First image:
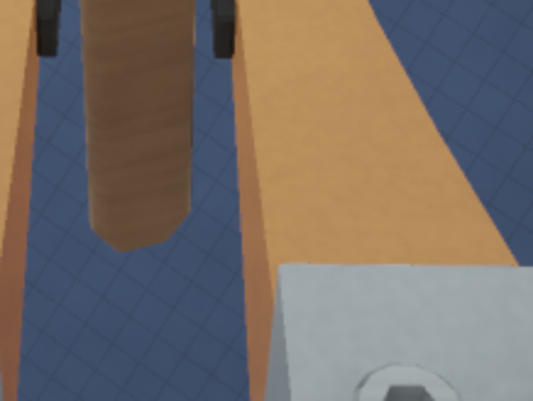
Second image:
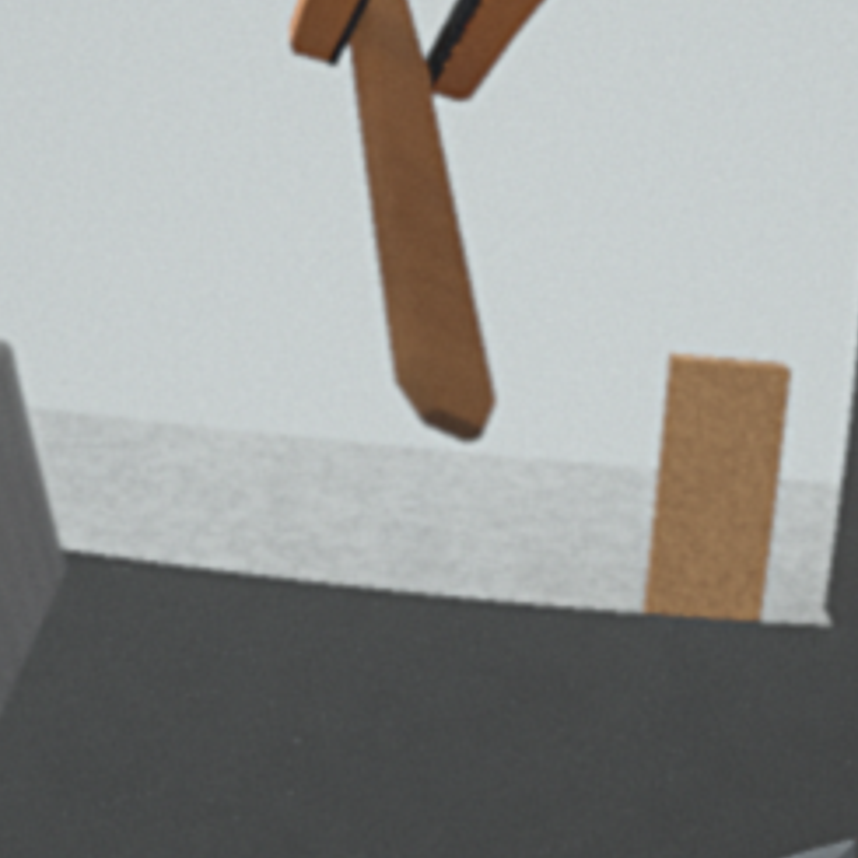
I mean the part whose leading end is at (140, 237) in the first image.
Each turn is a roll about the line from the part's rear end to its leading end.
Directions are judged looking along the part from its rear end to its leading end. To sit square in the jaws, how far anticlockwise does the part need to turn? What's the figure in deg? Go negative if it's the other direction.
-17.9
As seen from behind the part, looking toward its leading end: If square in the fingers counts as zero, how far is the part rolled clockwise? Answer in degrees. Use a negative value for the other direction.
-17.9
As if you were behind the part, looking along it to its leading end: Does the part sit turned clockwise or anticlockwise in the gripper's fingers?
anticlockwise
